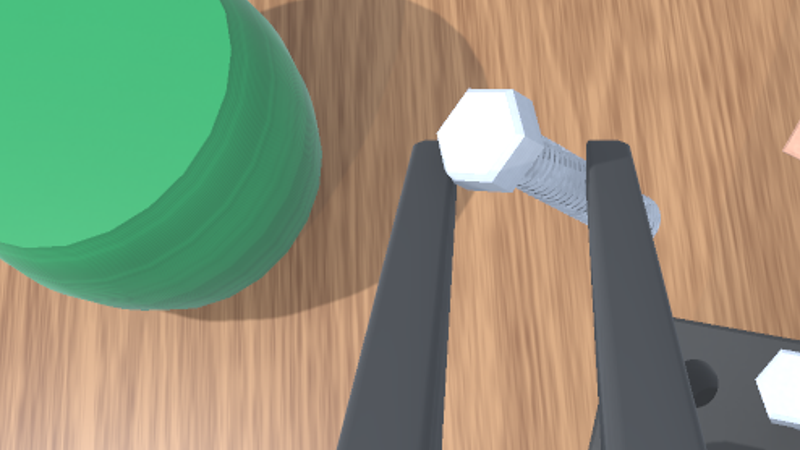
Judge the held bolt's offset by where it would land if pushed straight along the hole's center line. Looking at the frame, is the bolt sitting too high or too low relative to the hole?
Too high
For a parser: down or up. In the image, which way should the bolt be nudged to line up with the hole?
down
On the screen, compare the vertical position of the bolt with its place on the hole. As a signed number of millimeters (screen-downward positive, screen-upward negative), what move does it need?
+5.1 mm
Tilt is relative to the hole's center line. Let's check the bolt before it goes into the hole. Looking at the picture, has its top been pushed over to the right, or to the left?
Left
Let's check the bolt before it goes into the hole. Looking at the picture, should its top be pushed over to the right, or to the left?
Right
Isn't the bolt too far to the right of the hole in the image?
Yes
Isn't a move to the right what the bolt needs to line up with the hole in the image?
No
